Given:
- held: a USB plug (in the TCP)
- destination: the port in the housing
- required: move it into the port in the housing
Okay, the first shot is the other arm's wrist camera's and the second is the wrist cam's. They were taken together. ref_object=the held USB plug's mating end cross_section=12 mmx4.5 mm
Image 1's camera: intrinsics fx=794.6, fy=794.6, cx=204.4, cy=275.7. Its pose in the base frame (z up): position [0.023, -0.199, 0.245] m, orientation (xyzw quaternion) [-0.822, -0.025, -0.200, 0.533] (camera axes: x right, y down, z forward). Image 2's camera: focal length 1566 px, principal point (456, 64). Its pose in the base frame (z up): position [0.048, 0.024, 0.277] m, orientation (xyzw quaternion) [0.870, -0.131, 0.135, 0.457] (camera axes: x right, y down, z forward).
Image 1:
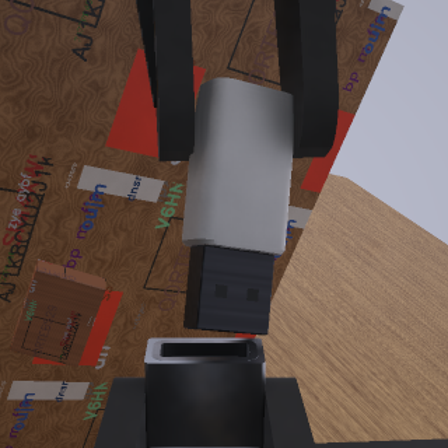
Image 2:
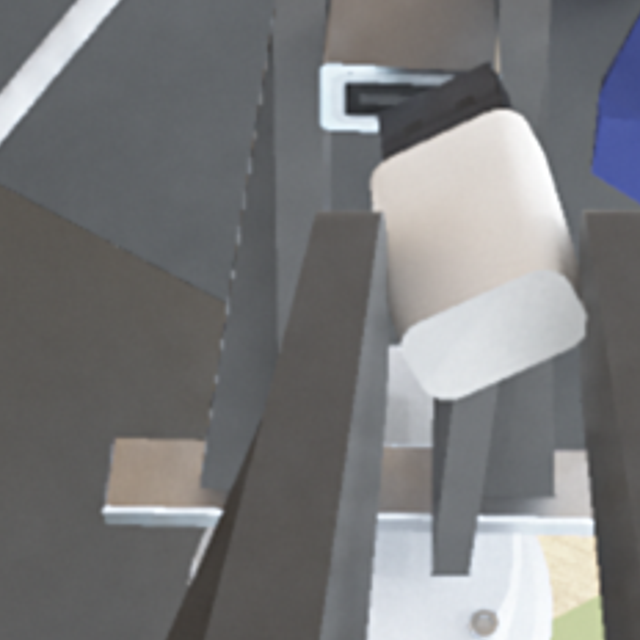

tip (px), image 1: (225, 332)
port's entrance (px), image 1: (204, 350)
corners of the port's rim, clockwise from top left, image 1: (161, 343), (248, 343), (250, 357), (159, 357)
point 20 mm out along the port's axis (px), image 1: (204, 214)
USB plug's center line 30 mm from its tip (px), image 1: (243, 129)
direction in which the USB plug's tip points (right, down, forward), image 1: [-0.09, 0.99, -0.06]
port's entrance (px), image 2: (409, 101)
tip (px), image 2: (442, 104)
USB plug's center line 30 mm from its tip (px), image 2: (485, 291)
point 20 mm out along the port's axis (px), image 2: (406, 273)
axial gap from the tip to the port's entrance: 2.0 mm
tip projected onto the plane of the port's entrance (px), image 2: (442, 88)
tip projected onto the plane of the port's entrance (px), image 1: (225, 344)
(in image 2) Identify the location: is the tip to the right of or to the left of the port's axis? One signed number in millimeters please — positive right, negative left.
+3.1
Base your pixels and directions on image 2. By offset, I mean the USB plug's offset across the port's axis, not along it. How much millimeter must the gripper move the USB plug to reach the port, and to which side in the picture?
3.1 mm to the left
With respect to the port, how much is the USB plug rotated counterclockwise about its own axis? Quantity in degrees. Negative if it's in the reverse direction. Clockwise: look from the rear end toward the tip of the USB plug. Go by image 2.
+28
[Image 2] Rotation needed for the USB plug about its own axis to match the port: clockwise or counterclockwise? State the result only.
clockwise
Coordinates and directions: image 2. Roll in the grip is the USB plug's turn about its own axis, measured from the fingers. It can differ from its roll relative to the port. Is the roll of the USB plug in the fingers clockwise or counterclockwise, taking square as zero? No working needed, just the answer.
counterclockwise
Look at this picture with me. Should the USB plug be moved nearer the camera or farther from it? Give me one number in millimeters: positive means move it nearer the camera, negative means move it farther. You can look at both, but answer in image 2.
-1.9 mm
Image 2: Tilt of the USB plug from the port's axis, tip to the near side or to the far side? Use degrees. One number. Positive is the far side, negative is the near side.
+20
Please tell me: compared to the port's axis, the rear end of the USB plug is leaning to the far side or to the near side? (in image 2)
near side
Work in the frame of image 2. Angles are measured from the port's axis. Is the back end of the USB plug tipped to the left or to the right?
right
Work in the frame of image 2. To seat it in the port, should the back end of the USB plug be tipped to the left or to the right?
left
